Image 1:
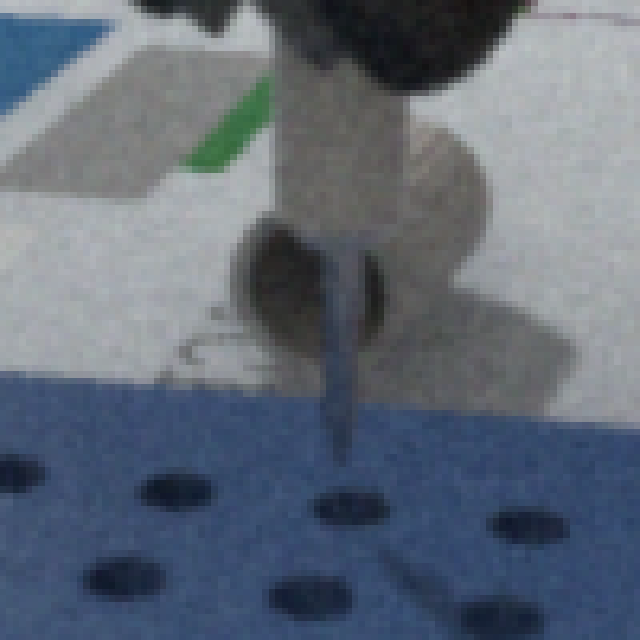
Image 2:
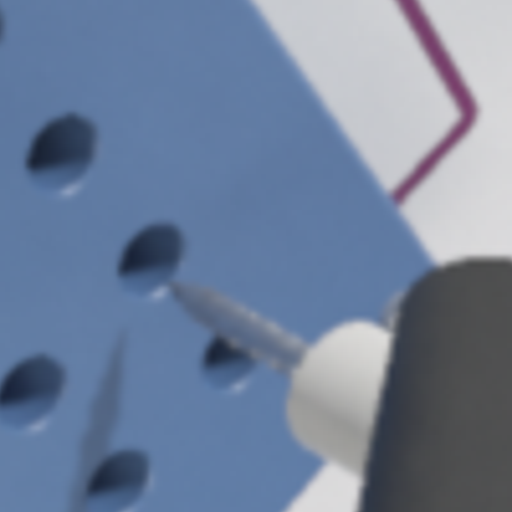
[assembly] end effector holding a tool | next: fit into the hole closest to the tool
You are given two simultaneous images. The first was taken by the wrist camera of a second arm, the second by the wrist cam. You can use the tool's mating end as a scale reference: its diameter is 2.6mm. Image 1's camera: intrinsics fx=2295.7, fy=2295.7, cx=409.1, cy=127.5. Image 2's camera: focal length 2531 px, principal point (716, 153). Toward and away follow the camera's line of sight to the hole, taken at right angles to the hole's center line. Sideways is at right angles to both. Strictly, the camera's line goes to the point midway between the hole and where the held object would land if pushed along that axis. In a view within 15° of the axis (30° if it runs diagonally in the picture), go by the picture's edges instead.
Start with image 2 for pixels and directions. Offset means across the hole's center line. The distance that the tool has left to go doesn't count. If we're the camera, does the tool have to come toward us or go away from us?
away from us
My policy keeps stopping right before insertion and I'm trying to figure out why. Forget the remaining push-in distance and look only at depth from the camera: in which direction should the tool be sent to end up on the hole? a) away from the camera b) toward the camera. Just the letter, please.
a
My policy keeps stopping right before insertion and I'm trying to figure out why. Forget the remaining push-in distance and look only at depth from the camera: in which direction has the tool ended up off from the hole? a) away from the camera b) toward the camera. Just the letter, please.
b
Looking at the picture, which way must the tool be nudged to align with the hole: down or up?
Up
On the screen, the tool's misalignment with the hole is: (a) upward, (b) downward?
(b) downward
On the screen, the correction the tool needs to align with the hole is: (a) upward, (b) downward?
(a) upward
